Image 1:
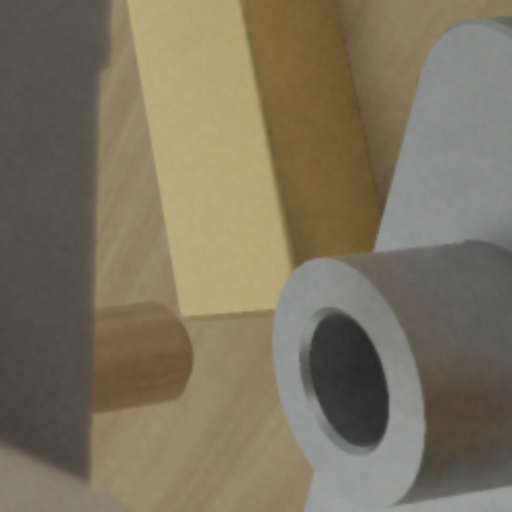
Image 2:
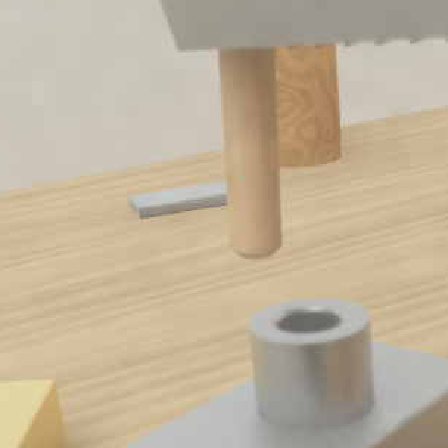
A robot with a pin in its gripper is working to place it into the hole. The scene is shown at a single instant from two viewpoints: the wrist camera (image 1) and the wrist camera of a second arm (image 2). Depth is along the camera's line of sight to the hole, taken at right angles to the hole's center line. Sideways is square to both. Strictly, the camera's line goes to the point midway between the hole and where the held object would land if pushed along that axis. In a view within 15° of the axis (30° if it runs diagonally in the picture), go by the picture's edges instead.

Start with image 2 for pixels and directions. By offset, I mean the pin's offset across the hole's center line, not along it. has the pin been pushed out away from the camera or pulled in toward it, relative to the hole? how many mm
pushed out away from the camera, 4 mm
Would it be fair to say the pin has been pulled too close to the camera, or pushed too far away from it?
pushed
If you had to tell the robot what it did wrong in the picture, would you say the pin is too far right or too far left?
I'd say it's too far left.
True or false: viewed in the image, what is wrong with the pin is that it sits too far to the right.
False
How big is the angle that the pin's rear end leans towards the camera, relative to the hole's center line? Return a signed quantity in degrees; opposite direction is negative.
+1
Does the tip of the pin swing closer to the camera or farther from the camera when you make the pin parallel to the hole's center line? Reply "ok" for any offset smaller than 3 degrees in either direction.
ok
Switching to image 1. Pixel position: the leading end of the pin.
[175, 348]
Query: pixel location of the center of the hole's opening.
[342, 380]
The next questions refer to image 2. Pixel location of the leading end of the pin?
[256, 253]
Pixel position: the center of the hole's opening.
[309, 319]
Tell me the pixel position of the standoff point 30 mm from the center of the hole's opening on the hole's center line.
[290, 89]
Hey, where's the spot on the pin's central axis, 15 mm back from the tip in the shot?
[250, 140]
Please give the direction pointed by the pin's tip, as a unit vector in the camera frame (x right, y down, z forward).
[0.02, 0.90, 0.43]
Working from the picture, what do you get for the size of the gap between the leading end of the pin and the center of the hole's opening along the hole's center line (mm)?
9
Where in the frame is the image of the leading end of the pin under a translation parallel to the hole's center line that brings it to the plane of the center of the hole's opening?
[262, 314]
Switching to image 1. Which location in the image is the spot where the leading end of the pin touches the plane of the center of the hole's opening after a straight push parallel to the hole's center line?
[281, 334]
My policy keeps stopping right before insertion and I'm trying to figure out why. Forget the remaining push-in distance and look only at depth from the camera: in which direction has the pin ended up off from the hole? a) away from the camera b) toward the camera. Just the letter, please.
a
